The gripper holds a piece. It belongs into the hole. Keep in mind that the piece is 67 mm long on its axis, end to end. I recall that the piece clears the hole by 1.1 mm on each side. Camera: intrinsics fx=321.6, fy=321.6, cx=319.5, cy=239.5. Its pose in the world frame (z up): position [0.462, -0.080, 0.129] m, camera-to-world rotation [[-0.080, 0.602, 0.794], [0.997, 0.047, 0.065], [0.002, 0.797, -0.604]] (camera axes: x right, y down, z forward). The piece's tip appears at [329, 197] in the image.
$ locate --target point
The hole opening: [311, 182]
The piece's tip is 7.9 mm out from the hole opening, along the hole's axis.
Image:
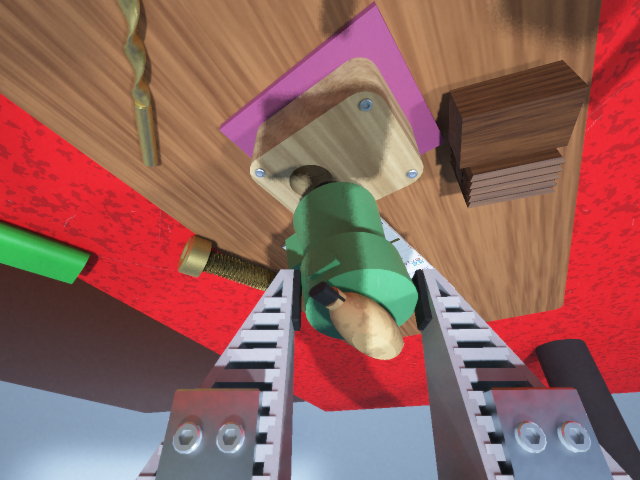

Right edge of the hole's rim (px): [333, 182]
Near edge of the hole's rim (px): [310, 164]
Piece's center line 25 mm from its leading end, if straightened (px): [330, 247]
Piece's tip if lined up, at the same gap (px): [311, 195]
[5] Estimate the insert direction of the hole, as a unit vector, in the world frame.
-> [0.00, 0.00, -1.00]
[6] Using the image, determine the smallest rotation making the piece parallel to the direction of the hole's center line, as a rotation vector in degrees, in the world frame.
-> [8, 11, 0]
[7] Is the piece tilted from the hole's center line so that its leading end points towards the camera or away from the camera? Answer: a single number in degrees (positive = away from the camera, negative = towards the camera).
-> +10
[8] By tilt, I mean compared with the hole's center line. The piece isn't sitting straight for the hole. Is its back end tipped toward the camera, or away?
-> Toward
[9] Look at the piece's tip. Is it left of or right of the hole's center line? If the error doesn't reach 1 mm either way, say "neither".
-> Right
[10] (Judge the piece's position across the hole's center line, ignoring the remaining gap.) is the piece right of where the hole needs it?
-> yes
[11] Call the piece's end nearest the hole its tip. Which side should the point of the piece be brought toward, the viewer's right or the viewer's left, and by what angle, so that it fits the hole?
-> The viewer's right, 9°
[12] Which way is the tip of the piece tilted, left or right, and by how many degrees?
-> Left, 9 degrees
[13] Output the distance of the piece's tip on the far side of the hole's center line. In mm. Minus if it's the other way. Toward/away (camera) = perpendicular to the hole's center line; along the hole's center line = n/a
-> +0.8
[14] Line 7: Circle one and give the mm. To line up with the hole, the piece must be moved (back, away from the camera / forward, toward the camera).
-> Forward, toward the camera, 0.8 mm
